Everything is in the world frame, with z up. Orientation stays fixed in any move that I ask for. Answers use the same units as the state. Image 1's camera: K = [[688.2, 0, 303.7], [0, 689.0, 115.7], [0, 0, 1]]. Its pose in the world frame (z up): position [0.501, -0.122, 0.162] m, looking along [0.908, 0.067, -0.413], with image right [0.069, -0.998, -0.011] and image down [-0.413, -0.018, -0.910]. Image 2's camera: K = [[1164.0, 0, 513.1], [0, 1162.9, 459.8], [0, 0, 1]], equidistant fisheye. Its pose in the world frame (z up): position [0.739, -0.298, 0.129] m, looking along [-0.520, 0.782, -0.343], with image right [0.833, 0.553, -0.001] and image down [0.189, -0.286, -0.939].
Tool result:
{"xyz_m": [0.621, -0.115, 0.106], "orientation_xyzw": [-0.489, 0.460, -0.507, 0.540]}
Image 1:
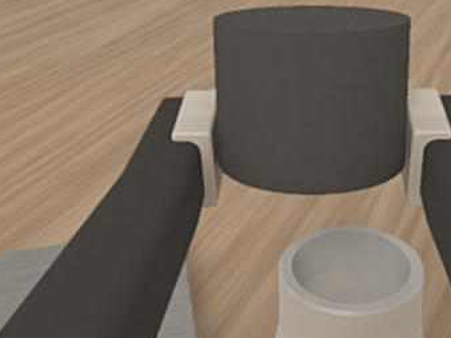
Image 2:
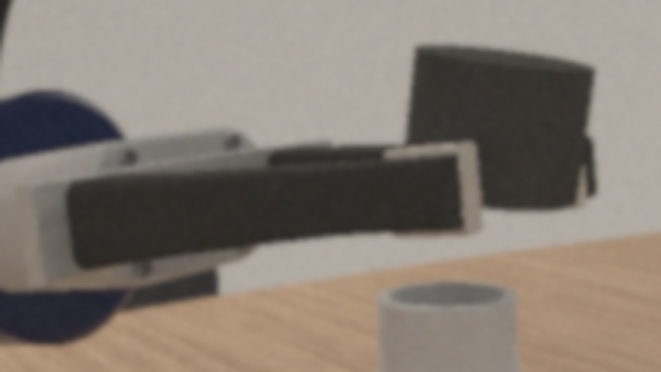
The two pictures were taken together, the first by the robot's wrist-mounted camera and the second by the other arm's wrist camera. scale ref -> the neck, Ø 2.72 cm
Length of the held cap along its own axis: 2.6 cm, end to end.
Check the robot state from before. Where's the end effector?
[0.621, -0.115, 0.106]
